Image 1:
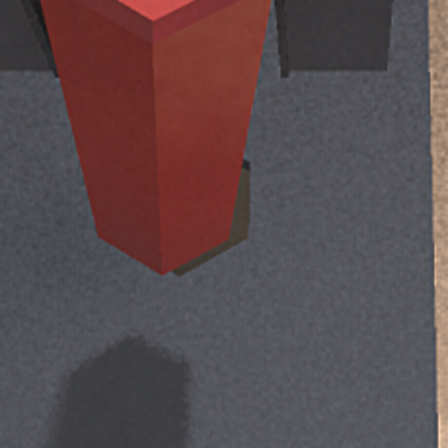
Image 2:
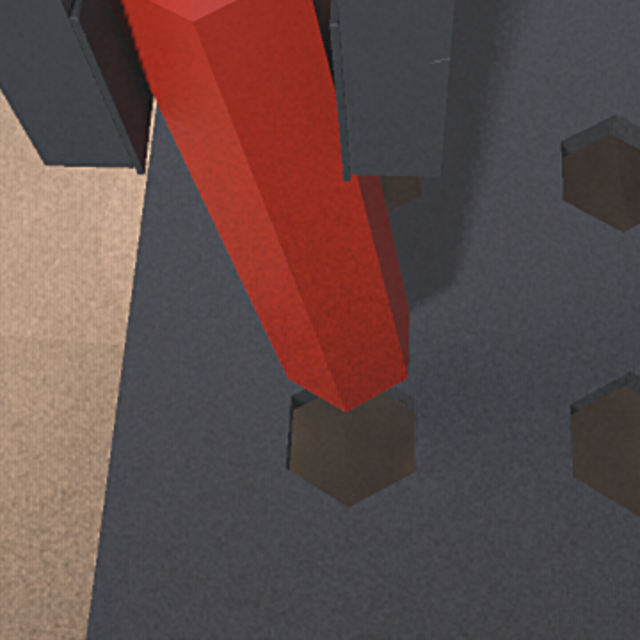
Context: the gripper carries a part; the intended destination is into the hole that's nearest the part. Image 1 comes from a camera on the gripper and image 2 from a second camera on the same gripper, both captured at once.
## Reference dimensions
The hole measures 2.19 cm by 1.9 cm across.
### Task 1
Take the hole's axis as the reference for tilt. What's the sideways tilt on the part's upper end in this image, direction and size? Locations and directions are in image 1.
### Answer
Right, 6°
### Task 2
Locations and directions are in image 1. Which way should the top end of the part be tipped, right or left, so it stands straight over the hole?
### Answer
It should be tipped left.
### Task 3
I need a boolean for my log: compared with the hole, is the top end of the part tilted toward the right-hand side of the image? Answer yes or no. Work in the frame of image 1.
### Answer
yes
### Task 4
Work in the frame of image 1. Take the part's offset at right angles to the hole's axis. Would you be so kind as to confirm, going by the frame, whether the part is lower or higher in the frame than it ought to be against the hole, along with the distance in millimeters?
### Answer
Lower, 5 mm
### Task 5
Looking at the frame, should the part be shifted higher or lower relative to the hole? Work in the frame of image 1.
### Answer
Higher
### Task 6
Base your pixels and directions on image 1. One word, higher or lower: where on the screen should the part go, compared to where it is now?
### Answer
higher
